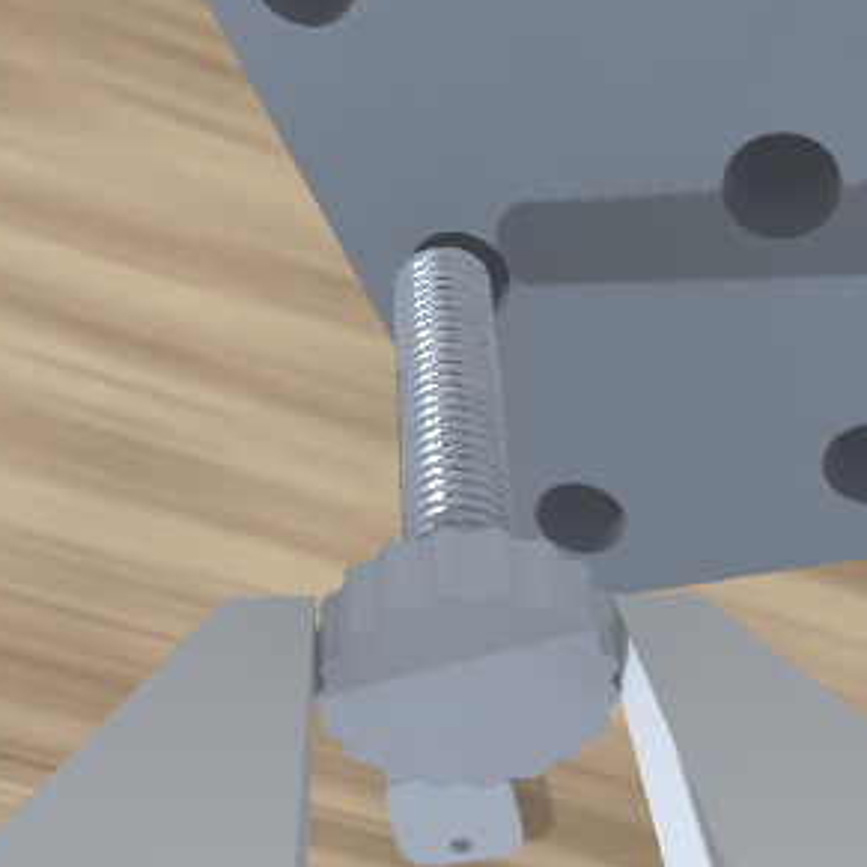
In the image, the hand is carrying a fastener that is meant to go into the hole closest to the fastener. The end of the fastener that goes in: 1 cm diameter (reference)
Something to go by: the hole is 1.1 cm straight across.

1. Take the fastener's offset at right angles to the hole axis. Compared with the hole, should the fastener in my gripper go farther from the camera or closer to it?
It should go farther from the camera.

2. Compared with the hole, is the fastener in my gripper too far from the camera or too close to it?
It's too close to the camera.

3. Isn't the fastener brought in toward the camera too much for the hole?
Yes

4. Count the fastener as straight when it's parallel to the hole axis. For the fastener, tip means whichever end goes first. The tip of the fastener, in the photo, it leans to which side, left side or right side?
left

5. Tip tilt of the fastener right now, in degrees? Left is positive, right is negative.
+16°

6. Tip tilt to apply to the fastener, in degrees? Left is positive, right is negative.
-16°

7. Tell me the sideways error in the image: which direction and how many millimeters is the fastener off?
Left, 1.3 mm

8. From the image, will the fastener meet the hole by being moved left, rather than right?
No
